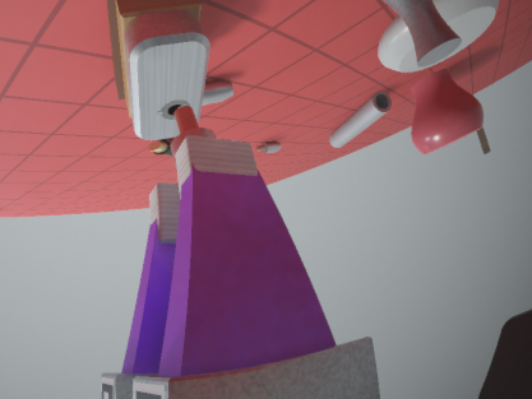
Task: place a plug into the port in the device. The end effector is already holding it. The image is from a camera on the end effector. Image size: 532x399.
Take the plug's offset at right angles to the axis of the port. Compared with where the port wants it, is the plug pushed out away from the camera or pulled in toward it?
Pulled in
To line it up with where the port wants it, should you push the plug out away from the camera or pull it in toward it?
Push out
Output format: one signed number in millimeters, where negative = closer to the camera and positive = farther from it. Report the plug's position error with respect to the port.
-18.6
